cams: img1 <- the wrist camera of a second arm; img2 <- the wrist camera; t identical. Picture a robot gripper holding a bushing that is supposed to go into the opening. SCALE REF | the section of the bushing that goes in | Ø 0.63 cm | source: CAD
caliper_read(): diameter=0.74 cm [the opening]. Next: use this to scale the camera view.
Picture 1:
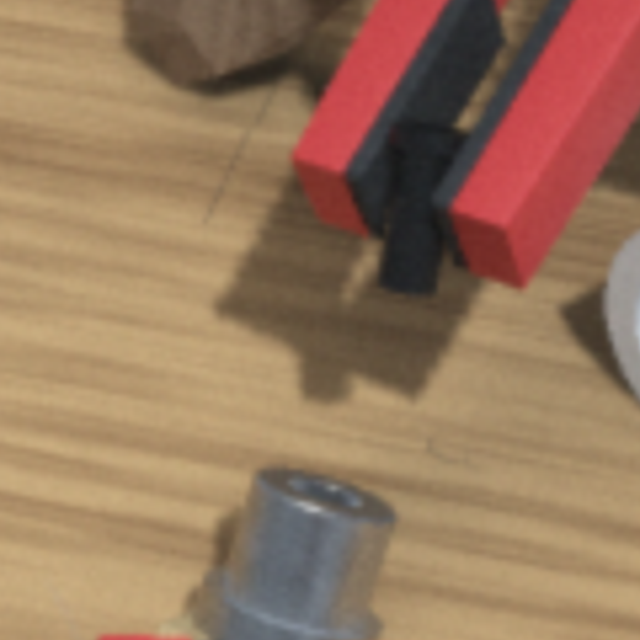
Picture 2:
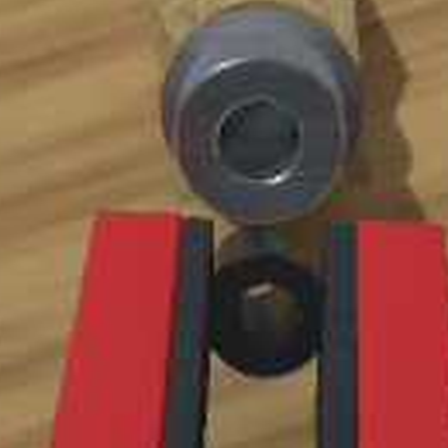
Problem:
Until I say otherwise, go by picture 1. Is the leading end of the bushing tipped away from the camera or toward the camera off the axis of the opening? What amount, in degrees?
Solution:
Away, 4.8°
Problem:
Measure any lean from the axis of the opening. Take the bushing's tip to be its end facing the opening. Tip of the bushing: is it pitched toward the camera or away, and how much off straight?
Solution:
Away, 4.8°
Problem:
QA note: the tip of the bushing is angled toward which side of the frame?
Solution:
Right
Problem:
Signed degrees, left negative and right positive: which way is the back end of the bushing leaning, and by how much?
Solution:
-6.8°
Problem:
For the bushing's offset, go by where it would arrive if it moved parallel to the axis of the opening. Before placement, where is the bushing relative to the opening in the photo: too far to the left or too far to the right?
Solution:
It's too far to the right.
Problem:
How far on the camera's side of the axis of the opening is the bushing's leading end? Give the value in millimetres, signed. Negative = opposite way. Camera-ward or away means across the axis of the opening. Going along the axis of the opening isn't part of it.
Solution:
-3.7
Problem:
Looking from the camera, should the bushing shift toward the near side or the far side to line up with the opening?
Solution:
Near side
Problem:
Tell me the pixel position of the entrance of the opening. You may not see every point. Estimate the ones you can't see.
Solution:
x=326, y=492
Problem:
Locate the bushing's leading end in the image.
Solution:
x=405, y=288
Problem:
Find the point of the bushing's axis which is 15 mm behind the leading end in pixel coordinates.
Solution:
x=432, y=140
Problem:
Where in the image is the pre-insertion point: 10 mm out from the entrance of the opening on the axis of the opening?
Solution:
x=354, y=400
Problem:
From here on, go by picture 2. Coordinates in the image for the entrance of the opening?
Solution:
x=259, y=141
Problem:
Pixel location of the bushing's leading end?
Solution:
x=253, y=266
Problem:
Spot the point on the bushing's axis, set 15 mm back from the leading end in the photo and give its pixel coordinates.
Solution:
x=265, y=312
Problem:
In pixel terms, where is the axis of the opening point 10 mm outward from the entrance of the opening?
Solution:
x=257, y=172
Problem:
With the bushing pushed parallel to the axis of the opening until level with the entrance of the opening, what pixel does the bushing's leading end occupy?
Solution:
x=258, y=186
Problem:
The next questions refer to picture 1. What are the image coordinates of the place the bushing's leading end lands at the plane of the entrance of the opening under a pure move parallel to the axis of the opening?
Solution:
x=344, y=489
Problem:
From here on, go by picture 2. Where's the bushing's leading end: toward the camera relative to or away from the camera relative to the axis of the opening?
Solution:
Away
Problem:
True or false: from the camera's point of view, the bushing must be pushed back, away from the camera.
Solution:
False
